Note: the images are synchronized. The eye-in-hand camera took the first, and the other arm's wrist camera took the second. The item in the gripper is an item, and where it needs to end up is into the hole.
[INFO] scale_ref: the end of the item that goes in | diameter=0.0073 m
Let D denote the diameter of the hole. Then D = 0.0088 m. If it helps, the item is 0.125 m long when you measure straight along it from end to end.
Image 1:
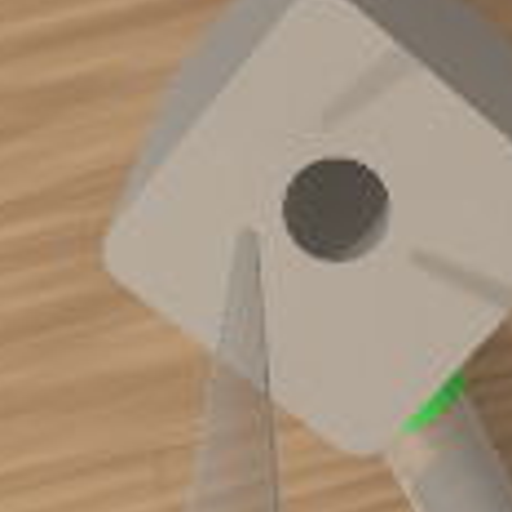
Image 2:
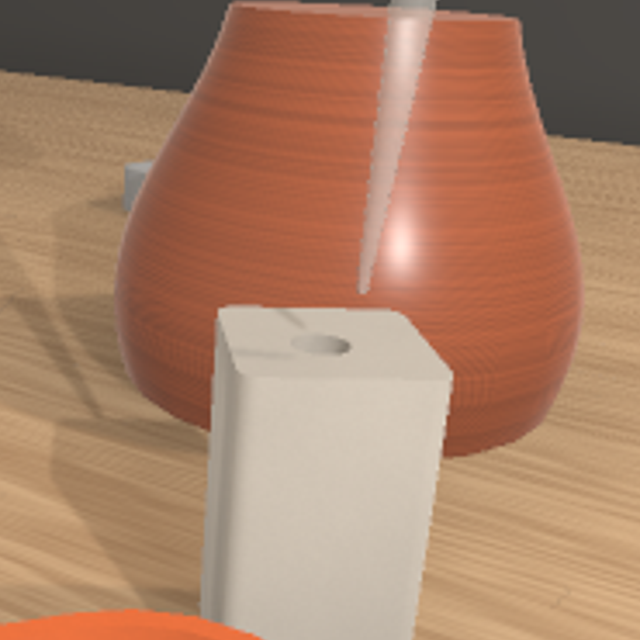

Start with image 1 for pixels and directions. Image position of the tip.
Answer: (247, 236)

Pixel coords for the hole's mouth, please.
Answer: (336, 210)

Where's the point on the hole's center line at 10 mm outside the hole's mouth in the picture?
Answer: (335, 250)

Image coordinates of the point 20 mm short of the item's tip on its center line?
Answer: (241, 374)

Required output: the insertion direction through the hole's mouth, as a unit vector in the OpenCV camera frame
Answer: [-0.02, -0.42, 0.91]

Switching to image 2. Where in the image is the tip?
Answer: (361, 292)

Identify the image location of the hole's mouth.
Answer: (320, 344)

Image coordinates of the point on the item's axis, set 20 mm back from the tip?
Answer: (388, 141)

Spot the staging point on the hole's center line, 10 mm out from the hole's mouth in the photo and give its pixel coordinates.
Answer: (327, 277)

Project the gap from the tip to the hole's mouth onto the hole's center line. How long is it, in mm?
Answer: 9.6 mm

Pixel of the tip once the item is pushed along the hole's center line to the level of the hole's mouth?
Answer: (353, 358)

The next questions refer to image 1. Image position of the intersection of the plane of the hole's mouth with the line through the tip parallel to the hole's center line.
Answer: (254, 198)

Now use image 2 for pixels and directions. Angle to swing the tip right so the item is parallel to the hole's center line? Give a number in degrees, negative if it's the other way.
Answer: 4

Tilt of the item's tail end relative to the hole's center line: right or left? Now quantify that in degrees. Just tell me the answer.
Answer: 4° right

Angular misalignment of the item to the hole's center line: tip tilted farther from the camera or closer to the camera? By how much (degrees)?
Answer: 8° closer

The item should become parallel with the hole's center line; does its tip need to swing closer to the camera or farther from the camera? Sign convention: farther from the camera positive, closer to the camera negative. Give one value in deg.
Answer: 8

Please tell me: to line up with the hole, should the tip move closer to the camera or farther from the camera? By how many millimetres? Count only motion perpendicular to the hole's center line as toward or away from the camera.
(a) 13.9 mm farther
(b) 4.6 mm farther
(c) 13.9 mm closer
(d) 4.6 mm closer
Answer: b

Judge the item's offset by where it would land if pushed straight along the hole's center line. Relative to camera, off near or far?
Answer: Near

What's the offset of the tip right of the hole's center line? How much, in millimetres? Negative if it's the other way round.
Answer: 4.8

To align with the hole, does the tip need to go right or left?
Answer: left
